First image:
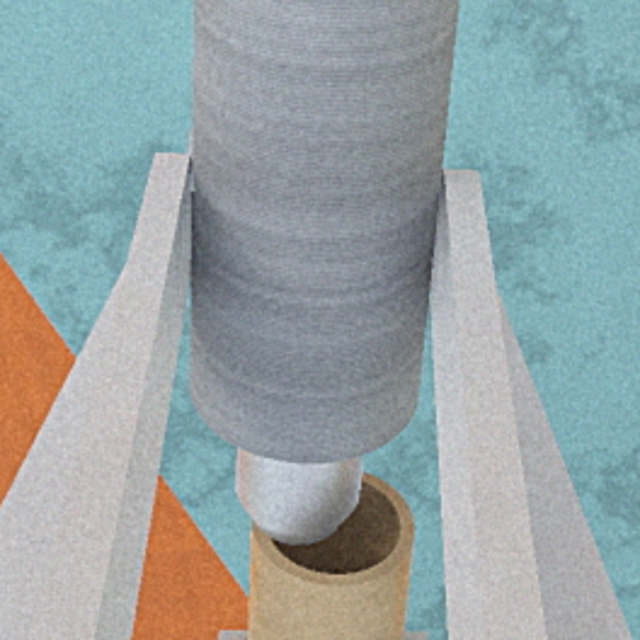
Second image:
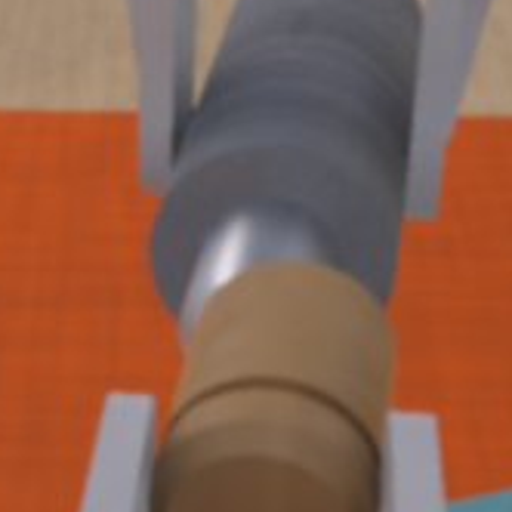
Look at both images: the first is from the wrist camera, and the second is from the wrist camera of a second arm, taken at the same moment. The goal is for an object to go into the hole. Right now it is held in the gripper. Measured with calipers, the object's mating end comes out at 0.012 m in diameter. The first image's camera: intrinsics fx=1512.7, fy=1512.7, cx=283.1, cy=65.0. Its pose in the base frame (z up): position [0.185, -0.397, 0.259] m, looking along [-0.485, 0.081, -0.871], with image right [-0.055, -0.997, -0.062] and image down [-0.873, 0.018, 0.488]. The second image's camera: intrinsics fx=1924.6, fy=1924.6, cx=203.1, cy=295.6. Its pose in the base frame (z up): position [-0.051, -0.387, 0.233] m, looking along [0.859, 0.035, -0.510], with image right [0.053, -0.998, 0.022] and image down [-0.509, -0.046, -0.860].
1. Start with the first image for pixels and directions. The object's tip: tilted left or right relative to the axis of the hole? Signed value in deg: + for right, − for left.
0
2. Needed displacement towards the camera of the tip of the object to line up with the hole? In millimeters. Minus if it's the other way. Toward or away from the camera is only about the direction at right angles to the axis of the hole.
1
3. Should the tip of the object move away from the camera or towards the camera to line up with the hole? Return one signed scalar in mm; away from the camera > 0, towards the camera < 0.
-1
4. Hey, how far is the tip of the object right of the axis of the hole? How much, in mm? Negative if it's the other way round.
-4
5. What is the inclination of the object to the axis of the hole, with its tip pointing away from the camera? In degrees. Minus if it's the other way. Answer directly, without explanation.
0
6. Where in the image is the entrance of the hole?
[333, 522]
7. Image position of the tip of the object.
[296, 511]
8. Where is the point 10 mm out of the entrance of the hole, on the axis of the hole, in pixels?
[339, 443]
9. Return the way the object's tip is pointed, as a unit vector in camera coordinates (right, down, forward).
[-0.04, 0.88, 0.47]
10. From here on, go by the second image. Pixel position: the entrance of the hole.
[294, 350]
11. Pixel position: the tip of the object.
[248, 356]
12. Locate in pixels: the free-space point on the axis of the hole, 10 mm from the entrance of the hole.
[307, 288]
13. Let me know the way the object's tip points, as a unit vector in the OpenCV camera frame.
[-0.15, 0.48, -0.86]
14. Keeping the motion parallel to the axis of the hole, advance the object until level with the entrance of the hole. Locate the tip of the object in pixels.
[248, 357]
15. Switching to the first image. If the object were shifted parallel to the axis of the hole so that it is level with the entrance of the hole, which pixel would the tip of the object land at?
[296, 512]
